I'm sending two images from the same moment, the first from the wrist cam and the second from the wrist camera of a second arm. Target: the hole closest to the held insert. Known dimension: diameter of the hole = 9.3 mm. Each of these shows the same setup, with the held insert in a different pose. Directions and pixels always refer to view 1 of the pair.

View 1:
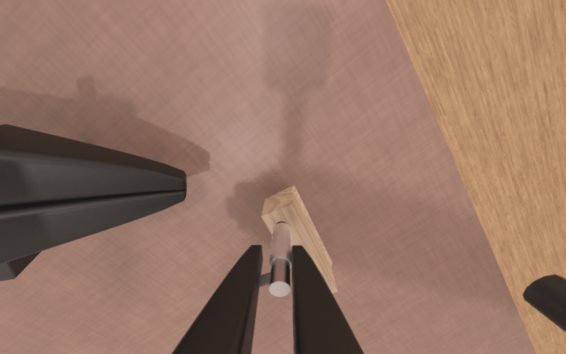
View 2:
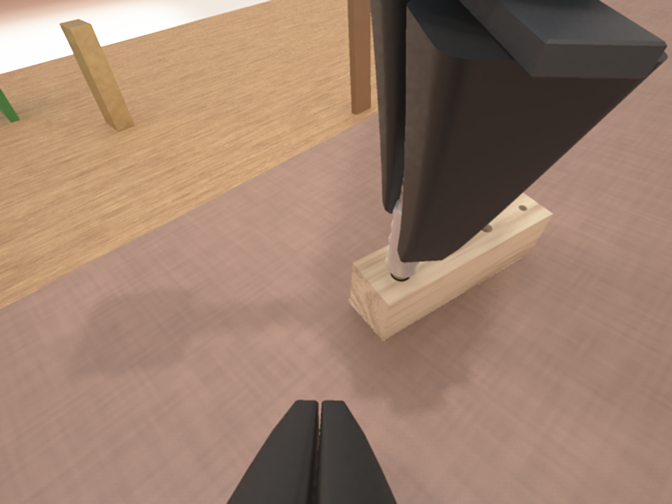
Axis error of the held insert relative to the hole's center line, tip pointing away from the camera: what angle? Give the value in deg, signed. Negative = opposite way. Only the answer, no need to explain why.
0
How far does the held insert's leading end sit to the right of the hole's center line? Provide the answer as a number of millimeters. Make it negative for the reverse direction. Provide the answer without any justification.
0
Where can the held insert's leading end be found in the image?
(282, 226)
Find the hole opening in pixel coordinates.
(281, 225)
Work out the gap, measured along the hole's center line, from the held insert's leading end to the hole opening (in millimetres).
0

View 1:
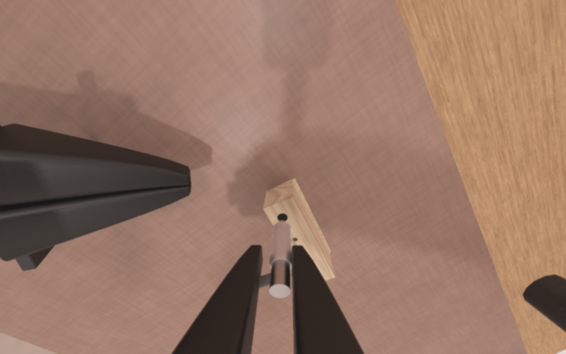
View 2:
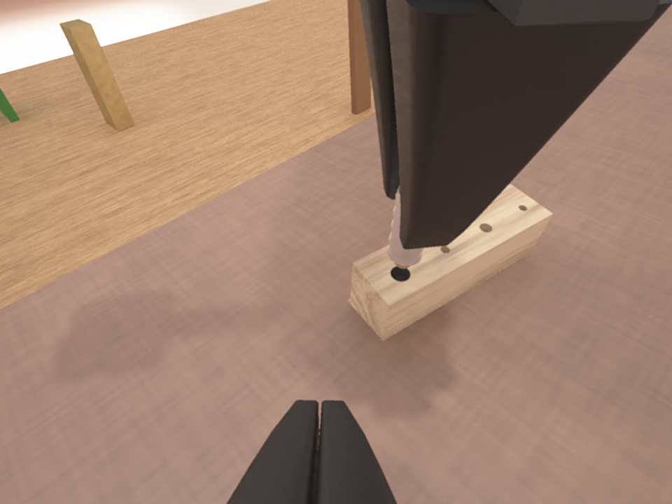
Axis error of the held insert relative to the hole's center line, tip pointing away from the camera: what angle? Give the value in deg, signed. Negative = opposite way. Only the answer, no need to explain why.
0
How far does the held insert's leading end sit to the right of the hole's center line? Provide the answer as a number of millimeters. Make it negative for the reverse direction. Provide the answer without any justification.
0
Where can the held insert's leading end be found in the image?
(282, 224)
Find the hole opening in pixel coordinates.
(282, 217)
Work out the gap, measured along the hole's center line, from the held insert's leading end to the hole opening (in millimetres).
9

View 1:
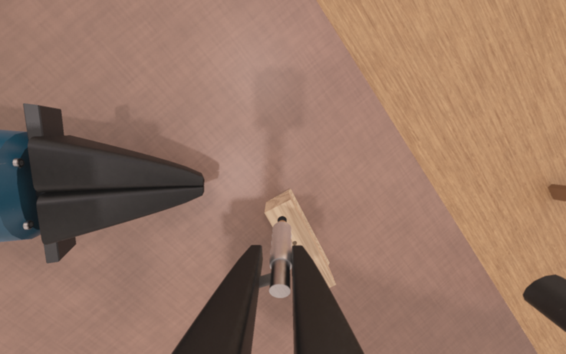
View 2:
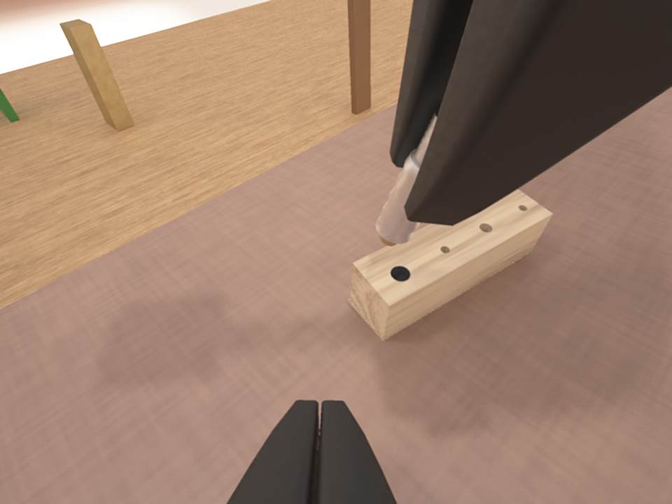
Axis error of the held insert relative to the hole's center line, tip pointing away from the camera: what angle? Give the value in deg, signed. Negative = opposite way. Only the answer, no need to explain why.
-13
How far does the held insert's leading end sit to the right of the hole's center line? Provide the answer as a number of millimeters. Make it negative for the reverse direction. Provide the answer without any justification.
0
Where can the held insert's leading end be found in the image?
(282, 224)
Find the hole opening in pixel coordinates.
(282, 220)
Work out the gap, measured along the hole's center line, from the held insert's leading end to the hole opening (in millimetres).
25
